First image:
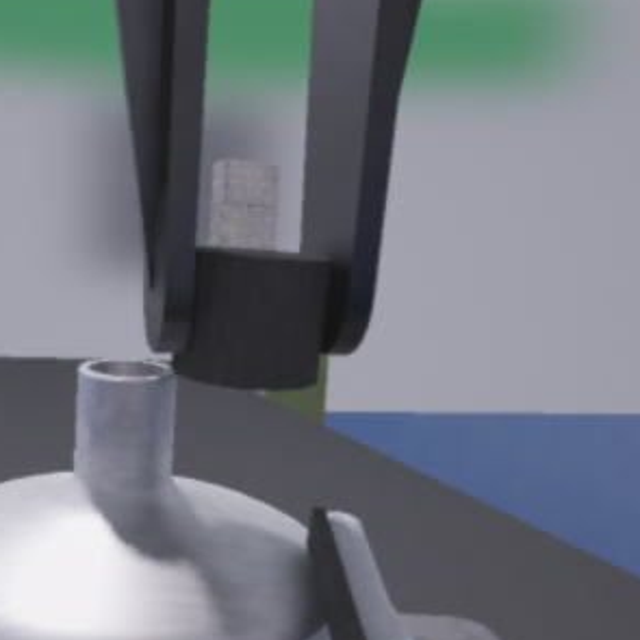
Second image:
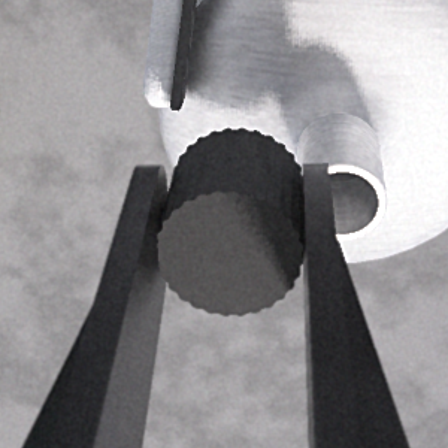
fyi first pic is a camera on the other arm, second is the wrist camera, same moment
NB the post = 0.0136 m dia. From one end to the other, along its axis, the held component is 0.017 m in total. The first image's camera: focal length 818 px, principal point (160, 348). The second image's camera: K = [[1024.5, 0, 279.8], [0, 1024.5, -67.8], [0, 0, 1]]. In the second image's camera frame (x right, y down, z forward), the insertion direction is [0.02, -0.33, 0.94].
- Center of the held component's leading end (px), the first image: (243, 373)
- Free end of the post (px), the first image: (128, 368)
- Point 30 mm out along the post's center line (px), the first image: (139, 144)
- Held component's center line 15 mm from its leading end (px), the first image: (253, 264)
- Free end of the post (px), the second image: (342, 203)
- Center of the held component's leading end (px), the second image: (238, 186)
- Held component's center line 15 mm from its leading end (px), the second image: (230, 248)
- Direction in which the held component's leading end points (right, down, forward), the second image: [0.04, -0.33, 0.94]
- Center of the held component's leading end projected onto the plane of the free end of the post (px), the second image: (238, 185)
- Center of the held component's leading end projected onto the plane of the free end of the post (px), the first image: (243, 376)
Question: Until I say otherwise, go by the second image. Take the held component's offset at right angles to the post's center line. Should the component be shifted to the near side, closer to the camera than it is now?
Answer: No
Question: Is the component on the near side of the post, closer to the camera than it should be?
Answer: Yes
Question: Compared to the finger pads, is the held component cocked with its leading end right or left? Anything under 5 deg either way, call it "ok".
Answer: ok
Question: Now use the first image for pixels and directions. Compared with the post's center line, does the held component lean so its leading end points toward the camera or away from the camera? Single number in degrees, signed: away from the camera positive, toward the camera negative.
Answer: -0.1
